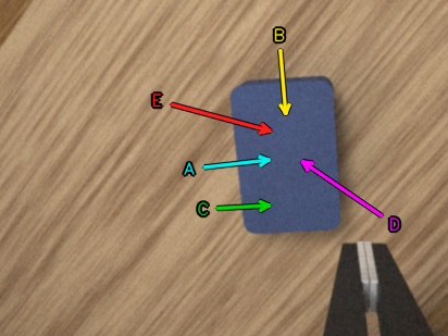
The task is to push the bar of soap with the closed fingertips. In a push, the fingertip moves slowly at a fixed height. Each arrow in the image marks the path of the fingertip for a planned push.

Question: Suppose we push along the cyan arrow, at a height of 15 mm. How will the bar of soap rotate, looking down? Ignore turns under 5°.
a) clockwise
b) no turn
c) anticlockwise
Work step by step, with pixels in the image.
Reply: The push goes from [204, 167] to [268, 159].
In the image, it goes mostly right.
The center of mass is at [288, 154].
The push's line passes through the center of mass.
Pushing right, through the center of mass, slides it with almost no turn.
Answer: b
